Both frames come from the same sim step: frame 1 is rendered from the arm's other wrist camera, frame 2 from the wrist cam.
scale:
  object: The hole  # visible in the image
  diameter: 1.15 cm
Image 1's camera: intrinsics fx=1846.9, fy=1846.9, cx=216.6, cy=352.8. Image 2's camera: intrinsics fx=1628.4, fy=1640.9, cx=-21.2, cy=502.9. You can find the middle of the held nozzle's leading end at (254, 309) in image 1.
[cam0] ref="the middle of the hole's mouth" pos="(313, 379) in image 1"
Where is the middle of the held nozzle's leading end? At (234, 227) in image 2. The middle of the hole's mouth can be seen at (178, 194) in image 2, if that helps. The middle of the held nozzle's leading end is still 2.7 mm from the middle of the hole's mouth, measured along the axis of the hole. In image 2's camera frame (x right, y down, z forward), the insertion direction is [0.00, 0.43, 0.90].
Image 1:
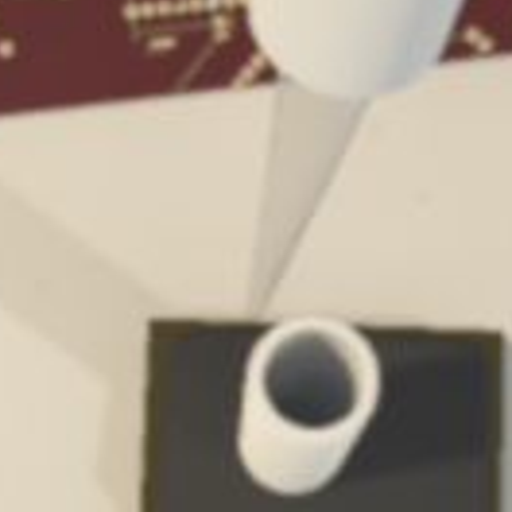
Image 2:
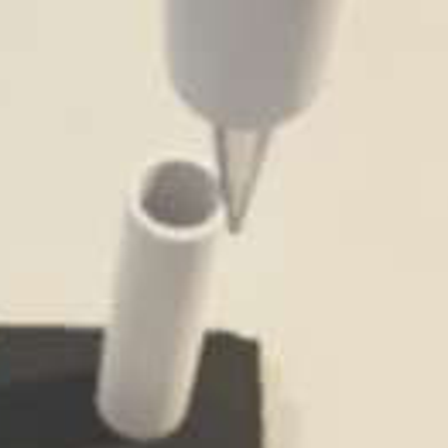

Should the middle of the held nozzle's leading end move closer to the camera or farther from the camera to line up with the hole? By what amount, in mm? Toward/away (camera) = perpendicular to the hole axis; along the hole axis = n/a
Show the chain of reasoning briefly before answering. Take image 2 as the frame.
Leading end at (234, 227), hole at (178, 194)
Gap along the axis ≈ 2.7 mm
Pushed straight in, it lands at (231, 239)
Its miss has a component of 35.0 px closer to the camera
Scale that way ≈ 6.24 px/mm
Offset = 35.0 / 6.24 = 5.6 mm
Final answer: 5.6 mm farther
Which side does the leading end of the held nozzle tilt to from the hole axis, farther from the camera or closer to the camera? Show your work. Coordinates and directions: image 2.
If it were straight, the held nozzle would be seen about 36° from end-on
It's seen about 19° from end-on
Its back end leans 36 - 19 = 17° closer to the camera, so its leading end points farther from the camera
Final answer: Farther
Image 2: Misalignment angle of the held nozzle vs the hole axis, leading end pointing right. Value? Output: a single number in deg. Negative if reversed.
3
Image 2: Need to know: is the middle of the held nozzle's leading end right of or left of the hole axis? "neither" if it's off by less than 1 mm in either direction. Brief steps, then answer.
Leading end at (234, 227), hole at (178, 194)
Gap along the axis ≈ 2.7 mm
Pushed straight in, it lands at (231, 239)
Its miss has a component of 60.8 px right
Scale that way ≈ 7.56 px/mm
Offset = 60.8 / 7.56 = 8.0 mm
Final answer: Right
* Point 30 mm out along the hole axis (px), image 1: (330, 330)
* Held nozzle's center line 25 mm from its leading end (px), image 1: (291, 192)
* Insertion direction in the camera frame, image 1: [0.00, 0.17, 0.99]
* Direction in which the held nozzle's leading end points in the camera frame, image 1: [-0.13, 0.44, 0.89]
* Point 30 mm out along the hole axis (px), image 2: (206, 39)
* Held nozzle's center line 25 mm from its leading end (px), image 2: (240, 157)
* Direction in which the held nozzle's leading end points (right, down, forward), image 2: [0.13, 0.16, 0.98]
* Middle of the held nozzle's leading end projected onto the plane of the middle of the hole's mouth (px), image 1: (254, 314)
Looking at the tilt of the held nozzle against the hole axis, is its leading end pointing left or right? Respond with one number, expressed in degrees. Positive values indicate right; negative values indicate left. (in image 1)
-7
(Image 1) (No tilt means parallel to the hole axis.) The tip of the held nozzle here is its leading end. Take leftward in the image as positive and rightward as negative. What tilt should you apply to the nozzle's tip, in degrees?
-7°
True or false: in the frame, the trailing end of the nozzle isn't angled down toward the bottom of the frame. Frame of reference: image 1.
True
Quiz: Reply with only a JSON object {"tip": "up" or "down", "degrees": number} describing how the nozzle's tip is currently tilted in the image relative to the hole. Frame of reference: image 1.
{"tip": "down", "degrees": 16}
